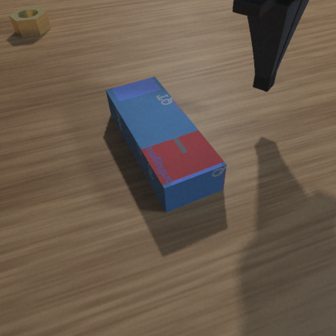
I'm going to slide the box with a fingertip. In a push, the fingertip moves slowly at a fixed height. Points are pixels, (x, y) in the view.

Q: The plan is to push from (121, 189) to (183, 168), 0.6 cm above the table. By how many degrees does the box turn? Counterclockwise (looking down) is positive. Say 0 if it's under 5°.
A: 28
